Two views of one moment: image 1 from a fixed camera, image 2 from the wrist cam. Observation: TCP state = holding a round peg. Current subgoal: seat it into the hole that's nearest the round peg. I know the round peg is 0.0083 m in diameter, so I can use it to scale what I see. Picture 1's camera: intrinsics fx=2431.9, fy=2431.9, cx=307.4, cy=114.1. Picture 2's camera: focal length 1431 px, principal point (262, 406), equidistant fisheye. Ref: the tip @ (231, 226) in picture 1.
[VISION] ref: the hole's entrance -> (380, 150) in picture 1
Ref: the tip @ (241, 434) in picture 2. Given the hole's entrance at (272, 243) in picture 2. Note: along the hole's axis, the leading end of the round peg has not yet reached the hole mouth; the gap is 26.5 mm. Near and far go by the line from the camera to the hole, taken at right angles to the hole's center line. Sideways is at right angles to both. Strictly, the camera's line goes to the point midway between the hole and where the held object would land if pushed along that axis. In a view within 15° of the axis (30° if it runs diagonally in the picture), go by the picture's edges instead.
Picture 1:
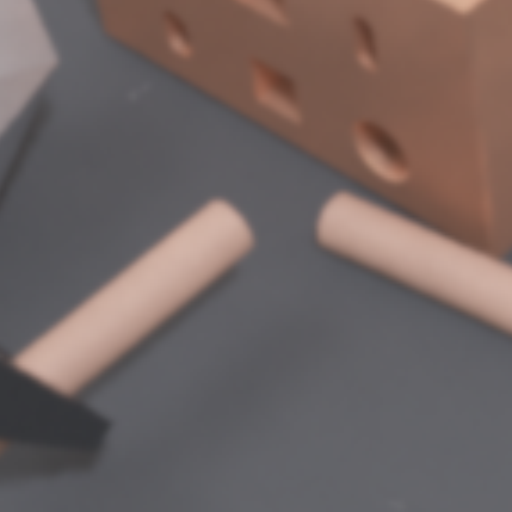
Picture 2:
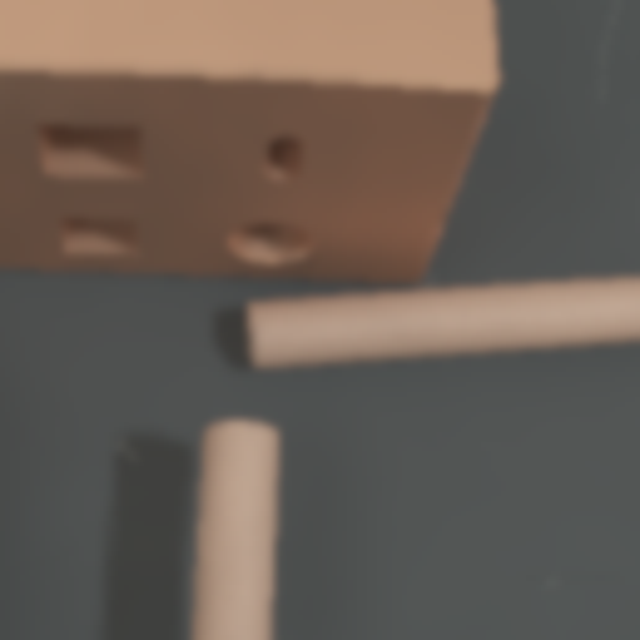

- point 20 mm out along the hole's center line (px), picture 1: (285, 233)
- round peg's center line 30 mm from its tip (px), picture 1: (70, 356)
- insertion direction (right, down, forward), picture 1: [0.68, -0.57, 0.46]
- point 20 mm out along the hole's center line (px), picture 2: (269, 396)
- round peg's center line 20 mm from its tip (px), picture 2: (233, 607)
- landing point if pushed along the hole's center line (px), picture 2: (246, 224)
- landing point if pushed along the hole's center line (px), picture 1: (359, 116)
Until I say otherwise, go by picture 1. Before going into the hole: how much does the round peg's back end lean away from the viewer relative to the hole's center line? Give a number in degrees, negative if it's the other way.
+1
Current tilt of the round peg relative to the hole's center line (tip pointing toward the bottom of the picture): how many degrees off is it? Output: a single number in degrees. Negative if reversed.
+1
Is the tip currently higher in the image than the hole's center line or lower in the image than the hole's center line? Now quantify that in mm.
higher, 6 mm
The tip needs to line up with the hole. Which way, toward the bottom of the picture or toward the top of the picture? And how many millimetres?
down, 6 mm
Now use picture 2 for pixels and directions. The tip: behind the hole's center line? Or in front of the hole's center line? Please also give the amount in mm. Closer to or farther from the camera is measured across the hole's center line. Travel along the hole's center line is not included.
in front, 5 mm
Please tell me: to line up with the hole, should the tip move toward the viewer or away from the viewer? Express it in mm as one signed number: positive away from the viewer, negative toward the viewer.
+5
